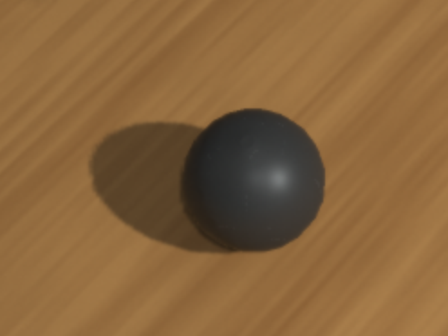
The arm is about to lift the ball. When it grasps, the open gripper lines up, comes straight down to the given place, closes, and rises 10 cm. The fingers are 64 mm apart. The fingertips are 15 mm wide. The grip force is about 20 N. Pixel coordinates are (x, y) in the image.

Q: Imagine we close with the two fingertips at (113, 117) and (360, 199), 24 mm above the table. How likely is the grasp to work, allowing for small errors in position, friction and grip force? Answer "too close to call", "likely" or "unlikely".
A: too close to call
